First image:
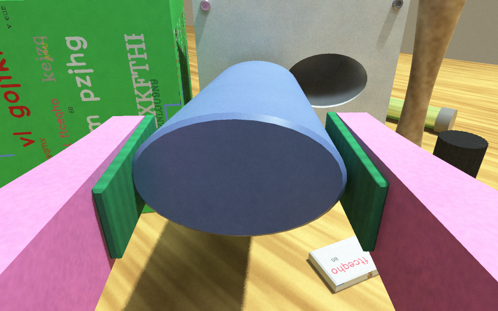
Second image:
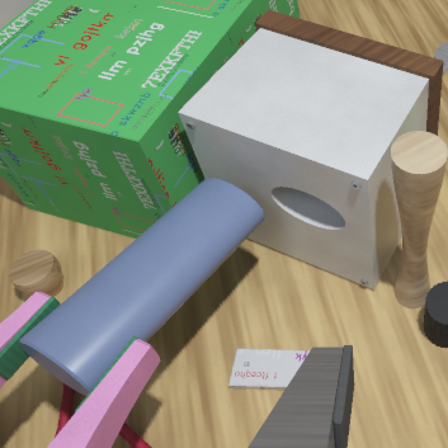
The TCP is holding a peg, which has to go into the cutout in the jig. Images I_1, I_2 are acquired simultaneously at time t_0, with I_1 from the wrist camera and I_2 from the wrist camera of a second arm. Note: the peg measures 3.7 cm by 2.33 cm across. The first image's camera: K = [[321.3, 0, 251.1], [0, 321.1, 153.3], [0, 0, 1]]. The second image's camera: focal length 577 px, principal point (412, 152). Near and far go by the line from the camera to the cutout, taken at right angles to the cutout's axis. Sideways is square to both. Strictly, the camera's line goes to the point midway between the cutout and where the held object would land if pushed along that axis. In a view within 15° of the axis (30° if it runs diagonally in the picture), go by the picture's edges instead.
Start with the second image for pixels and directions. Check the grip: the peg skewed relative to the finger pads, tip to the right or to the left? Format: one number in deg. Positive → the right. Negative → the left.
5

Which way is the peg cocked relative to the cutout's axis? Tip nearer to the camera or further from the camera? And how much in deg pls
Further, 4°

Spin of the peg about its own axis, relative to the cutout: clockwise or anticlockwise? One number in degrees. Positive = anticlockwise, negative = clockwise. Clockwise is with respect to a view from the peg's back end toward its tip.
0

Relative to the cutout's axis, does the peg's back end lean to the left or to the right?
Left

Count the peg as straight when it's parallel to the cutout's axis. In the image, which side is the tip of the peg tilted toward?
Right
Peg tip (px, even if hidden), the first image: (256, 87)
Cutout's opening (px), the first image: (325, 81)
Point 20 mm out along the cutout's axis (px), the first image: (337, 94)
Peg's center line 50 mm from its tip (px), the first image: (250, 113)
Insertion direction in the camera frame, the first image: [-0.04, -0.47, 0.88]
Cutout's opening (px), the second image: (307, 208)
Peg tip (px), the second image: (234, 199)
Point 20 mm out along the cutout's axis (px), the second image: (285, 241)
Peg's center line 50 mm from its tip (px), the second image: (154, 275)
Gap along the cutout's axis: 9.8 mm
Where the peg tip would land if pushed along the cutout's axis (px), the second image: (246, 184)
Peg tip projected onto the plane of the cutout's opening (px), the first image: (255, 81)
